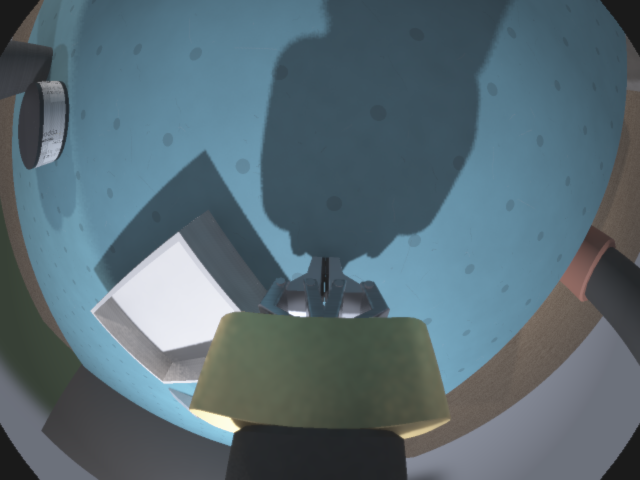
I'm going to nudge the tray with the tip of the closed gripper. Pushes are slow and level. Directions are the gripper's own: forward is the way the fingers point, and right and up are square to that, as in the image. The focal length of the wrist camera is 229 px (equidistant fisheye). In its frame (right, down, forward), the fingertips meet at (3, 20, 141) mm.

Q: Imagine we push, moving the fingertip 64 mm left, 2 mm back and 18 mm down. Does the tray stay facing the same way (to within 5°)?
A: Yes.
